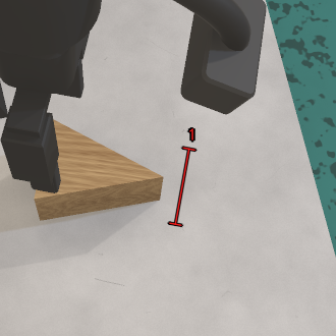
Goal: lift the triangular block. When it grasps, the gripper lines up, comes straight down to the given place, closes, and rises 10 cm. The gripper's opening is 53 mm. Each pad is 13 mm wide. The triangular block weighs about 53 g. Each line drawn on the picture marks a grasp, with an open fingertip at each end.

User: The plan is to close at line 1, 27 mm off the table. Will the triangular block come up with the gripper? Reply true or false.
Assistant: false
